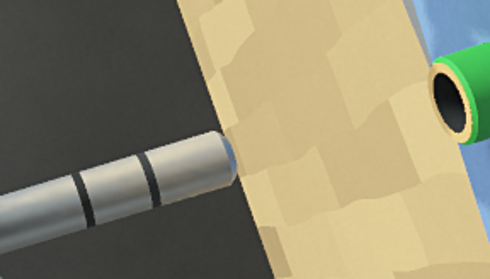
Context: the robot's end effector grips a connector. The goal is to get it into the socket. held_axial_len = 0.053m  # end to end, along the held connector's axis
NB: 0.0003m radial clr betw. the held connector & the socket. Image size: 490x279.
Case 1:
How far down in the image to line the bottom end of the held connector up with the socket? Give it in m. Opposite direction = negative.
0.0018
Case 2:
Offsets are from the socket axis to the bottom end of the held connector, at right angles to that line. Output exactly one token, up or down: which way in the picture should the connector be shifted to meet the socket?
down
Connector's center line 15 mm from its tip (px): (99, 195)
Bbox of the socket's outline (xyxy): [433, 72, 466, 132]
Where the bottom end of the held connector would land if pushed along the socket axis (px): (440, 88)
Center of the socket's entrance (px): (449, 102)
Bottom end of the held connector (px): (230, 155)
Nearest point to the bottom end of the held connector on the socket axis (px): (237, 170)
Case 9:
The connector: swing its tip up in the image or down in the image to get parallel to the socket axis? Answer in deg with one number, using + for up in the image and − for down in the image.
1
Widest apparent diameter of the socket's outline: 64 px
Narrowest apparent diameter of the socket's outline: 27 px
